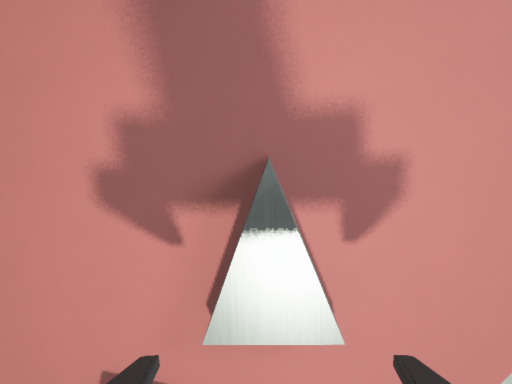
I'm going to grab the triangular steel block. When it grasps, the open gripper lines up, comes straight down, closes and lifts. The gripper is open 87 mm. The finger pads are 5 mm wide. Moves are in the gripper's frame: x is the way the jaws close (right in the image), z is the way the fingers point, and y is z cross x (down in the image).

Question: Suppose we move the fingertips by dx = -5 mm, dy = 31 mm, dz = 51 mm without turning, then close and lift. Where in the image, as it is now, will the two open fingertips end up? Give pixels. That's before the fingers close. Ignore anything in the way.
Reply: (189, 339) and (343, 338)

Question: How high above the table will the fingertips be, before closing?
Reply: 12 mm

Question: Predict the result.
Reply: The fingers miss it, and close on air.
